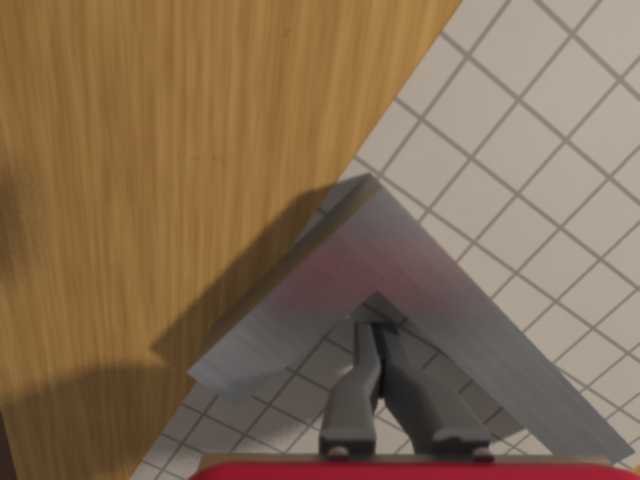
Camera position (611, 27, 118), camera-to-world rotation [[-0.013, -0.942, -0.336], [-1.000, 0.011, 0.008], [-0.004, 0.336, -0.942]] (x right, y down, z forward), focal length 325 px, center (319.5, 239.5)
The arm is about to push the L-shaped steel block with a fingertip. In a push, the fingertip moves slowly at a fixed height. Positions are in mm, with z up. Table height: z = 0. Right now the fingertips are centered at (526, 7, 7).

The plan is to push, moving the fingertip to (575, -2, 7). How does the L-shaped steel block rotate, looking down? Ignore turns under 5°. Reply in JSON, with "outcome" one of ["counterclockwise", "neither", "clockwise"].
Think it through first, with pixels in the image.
The push goes from (372, 342) to (403, 229).
In the image, it goes mostly up.
The center of mass is at (419, 327). Projected to the push's height, it's at (414, 317).
The push's line passes left of the center of mass.
Pushing up, left of the center of mass, turns it clockwise.
Answer: {"outcome": "clockwise"}
